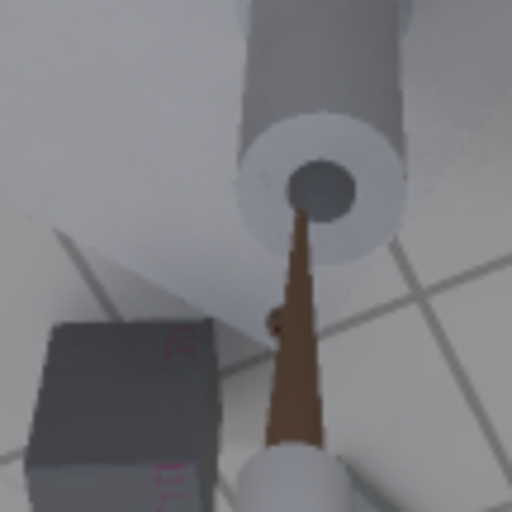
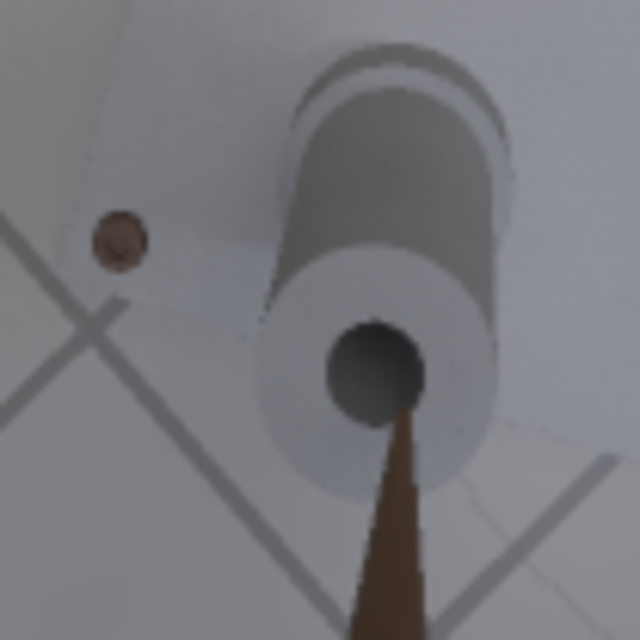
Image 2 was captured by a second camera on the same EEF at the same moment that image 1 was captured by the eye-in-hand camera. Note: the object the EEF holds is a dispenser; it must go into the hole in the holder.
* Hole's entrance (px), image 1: (321, 191)
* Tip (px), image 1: (301, 213)
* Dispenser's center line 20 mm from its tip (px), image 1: (298, 314)
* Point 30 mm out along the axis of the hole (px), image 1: (319, 341)
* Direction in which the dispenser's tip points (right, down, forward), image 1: [0.01, -0.67, 0.74]
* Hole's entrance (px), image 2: (375, 374)
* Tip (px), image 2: (403, 415)
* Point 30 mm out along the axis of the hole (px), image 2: (357, 542)
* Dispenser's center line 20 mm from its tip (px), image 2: (395, 530)
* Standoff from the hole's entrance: 7 mm
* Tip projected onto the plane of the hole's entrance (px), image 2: (406, 381)
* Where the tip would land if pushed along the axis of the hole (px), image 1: (302, 182)

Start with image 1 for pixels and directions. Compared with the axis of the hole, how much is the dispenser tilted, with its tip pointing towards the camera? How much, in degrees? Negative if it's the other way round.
0

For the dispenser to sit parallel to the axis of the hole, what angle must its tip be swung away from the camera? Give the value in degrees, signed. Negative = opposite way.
0

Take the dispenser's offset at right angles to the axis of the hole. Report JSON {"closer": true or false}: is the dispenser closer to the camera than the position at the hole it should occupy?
{"closer": true}

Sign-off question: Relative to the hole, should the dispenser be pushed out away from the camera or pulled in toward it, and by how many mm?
Out away from the camera, 1 mm

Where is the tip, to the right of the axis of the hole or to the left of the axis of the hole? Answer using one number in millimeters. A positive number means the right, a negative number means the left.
-2

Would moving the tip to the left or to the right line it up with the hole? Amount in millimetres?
2 mm right

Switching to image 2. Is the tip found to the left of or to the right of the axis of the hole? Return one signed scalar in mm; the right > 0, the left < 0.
2

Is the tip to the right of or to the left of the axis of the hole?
Right
